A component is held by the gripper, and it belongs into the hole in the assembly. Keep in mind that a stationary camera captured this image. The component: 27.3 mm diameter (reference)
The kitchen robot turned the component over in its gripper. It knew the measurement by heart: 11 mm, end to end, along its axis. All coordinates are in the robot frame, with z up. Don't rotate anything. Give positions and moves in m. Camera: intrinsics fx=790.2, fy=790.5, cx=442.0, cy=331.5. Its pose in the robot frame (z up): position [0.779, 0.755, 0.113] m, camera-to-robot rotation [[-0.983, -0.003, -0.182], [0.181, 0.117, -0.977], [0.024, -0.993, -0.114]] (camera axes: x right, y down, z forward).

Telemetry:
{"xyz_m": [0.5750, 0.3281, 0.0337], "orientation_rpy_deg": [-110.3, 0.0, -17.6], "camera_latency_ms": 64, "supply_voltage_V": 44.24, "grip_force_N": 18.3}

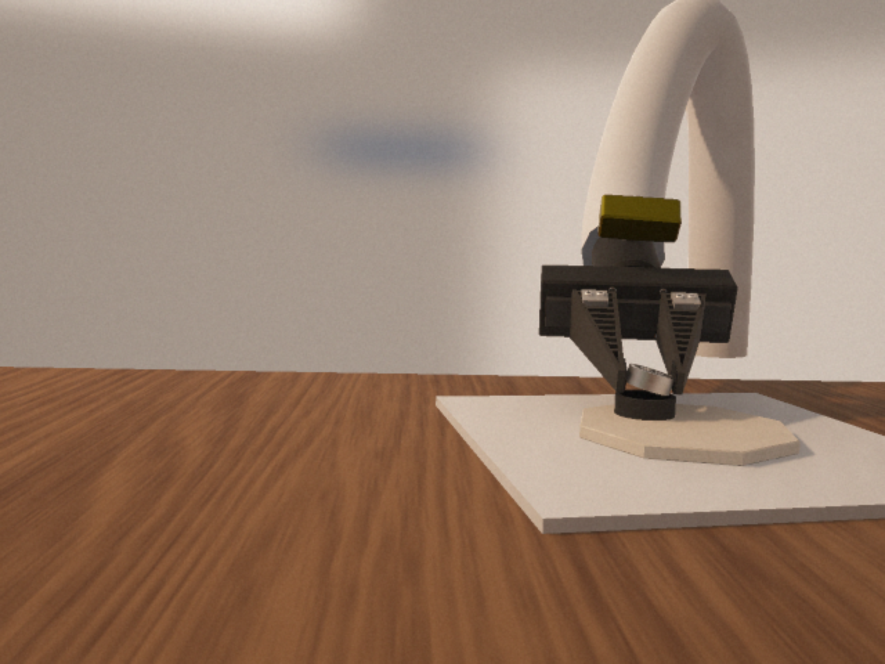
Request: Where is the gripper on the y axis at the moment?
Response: 0.3281
